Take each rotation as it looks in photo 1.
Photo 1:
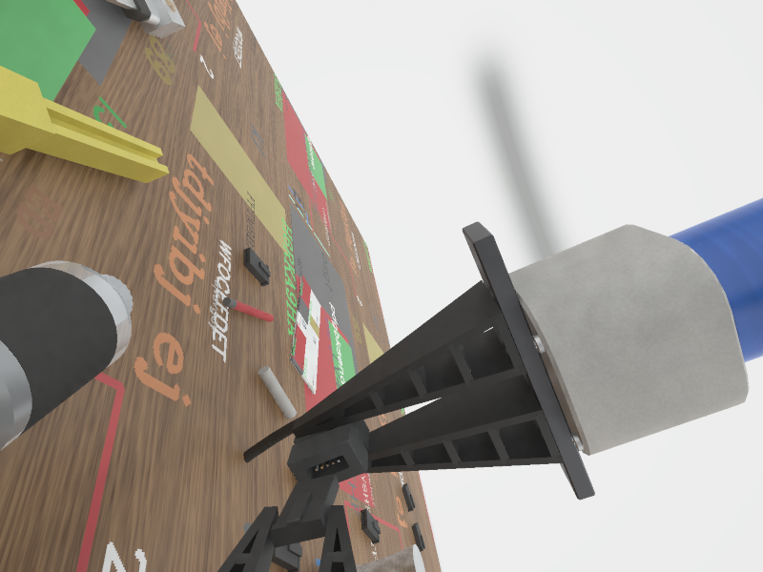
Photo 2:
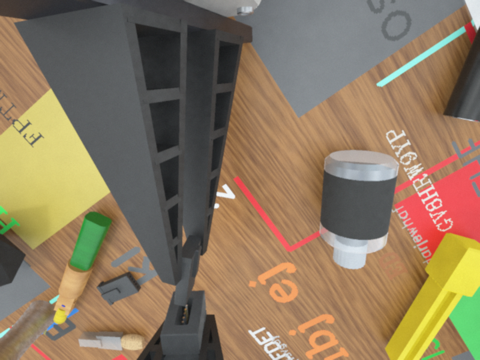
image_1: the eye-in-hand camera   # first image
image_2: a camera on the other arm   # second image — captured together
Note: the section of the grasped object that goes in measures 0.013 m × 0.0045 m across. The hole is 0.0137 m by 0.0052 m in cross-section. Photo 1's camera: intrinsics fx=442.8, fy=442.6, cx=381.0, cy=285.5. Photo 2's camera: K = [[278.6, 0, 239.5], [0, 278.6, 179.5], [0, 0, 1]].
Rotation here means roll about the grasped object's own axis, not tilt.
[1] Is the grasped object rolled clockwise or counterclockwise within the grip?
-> Counterclockwise

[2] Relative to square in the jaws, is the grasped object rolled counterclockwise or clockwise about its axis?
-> Counterclockwise
